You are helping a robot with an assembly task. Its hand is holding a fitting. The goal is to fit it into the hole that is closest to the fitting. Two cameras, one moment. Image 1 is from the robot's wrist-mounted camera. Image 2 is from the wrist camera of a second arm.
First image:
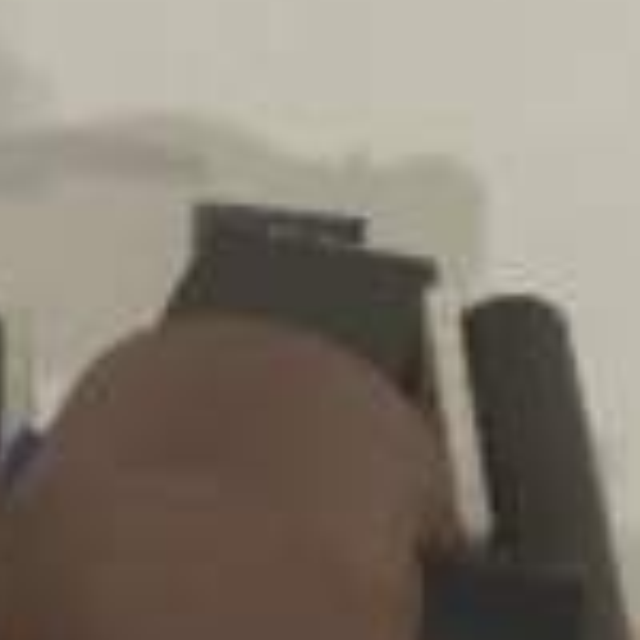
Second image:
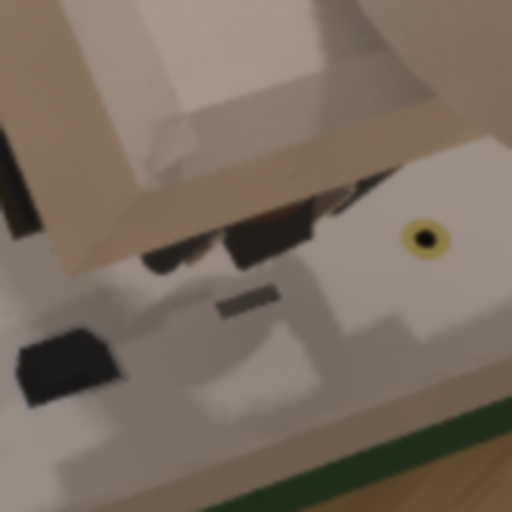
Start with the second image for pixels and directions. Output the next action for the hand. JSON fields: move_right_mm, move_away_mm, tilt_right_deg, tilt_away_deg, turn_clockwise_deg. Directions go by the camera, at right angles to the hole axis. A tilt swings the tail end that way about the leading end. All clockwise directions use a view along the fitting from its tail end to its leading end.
{"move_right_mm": -1.4, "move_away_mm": -4.6, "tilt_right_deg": 8, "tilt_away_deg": 5, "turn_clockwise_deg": 1}
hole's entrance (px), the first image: x=277, y=234
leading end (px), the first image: x=338, y=257
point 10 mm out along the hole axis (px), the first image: x=271, y=306
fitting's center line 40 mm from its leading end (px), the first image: x=193, y=608
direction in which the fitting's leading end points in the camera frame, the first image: [0.27, -0.22, 0.94]
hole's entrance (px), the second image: x=248, y=301
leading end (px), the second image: x=266, y=255
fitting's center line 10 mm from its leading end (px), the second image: x=264, y=226
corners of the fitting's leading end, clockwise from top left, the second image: x=238, y=262, x=288, y=240, x=294, y=249, x=243, y=271
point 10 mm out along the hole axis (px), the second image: x=254, y=271
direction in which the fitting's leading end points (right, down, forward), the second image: [0.19, 0.46, 0.87]
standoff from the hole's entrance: 8 mm
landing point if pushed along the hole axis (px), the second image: x=260, y=280
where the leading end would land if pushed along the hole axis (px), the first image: x=341, y=199
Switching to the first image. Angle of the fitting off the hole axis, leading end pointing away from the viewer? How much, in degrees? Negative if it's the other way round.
1
